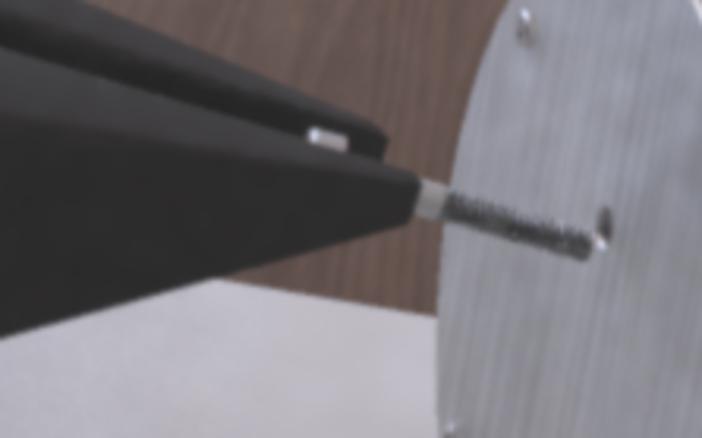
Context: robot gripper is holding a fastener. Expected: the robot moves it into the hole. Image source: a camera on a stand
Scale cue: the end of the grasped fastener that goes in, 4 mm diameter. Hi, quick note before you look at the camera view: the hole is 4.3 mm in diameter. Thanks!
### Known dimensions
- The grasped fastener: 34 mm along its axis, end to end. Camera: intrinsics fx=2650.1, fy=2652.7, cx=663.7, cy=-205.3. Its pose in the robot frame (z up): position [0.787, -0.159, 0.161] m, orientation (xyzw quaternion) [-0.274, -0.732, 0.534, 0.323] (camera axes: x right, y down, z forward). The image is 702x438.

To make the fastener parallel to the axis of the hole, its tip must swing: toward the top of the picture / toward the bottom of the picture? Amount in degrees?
15 deg up
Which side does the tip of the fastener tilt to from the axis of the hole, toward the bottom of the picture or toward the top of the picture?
Down
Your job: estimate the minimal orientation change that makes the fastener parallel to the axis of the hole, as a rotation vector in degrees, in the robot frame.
[5, 10, 12]
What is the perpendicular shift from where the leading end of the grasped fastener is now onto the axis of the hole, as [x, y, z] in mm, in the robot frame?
[-1.5, -2.8, 1.1]
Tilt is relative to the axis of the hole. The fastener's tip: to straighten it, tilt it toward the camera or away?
Away, by 7°.
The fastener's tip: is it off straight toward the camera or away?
Toward, by 7°.
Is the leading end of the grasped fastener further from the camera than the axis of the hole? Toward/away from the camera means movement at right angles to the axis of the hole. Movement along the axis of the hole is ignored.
No
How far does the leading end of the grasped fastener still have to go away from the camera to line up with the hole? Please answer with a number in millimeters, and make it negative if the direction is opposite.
2.4
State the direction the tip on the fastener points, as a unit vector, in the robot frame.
[-0.75, 0.63, -0.19]
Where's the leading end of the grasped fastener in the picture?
[589, 247]
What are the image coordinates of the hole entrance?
[603, 226]
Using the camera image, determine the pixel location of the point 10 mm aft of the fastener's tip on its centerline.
[505, 222]
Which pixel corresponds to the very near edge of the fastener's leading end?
[594, 246]
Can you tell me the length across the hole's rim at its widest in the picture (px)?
38
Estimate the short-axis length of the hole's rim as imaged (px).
15
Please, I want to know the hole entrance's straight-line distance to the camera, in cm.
30.2 cm
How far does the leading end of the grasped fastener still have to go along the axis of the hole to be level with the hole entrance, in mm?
2.7 mm
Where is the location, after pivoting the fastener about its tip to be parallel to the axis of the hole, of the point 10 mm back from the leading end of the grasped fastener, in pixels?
[505, 246]
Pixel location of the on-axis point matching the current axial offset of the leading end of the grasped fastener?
[581, 226]
